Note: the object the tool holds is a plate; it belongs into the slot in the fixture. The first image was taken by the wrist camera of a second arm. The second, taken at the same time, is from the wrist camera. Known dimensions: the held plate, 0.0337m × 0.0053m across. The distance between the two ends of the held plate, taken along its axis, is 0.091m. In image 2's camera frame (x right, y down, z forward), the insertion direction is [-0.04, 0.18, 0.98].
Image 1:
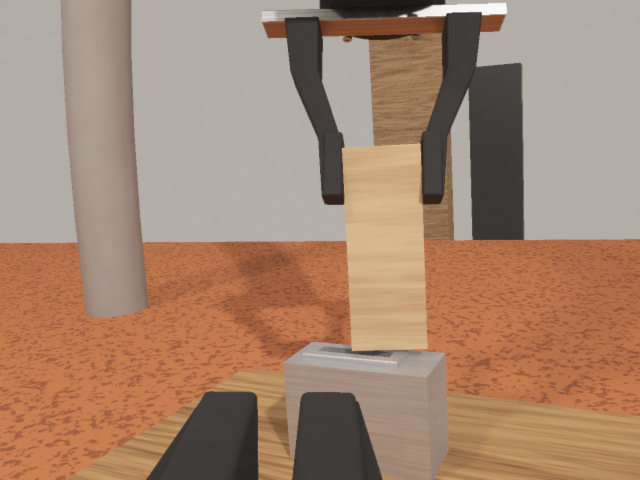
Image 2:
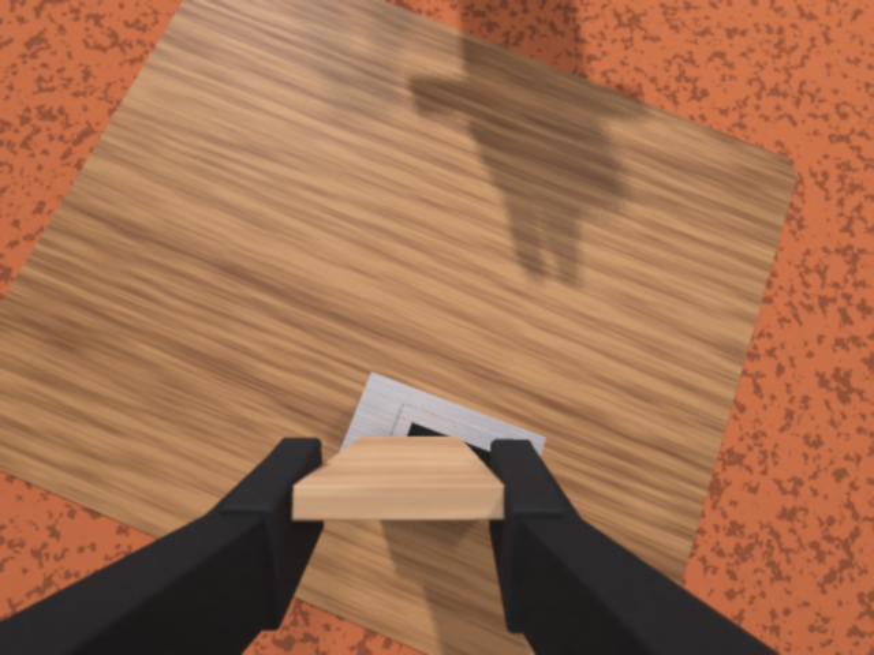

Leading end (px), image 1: (389, 348)
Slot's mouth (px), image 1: (355, 351)
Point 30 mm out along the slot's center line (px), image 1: (351, 287)
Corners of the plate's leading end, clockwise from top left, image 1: (352, 347), (426, 345), (427, 349), (351, 351)
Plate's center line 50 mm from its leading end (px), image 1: (384, 238)
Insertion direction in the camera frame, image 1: [0.06, 0.98, 0.16]
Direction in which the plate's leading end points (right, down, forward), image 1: [0.05, 0.99, 0.12]
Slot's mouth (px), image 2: (455, 448)
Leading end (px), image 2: (410, 444)
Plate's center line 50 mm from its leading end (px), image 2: (406, 465)
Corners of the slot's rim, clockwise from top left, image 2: (411, 422), (505, 457), (499, 475), (405, 440)
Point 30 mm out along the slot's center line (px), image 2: (463, 456)
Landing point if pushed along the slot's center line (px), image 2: (410, 443)
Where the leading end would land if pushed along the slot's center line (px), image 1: (389, 351)

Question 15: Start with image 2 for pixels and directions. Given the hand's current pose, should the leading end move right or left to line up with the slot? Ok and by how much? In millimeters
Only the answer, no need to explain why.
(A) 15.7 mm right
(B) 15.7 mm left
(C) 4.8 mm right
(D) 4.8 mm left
A

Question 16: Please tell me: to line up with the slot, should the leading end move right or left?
Right

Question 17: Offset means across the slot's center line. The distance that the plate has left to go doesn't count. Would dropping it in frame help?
Yes

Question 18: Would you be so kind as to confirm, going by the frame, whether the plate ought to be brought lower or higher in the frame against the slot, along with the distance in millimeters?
Lower, 1.7 mm

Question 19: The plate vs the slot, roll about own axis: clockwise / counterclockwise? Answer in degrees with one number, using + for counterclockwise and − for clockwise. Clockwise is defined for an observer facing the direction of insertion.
+20.1

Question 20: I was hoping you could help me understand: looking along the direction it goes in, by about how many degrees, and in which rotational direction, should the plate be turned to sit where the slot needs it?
20.1° clockwise

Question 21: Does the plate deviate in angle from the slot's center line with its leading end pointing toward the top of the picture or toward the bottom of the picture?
Up

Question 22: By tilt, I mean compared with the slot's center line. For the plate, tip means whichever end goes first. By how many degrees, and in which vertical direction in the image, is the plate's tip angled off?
2.4° up

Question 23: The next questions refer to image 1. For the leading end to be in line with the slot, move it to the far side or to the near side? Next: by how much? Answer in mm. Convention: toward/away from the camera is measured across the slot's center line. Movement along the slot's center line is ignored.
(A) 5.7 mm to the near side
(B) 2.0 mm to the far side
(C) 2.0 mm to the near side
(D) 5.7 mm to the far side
B

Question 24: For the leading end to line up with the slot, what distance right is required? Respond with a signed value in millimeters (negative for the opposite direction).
-15.6

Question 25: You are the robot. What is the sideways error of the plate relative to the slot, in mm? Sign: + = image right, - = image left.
+15.6 mm
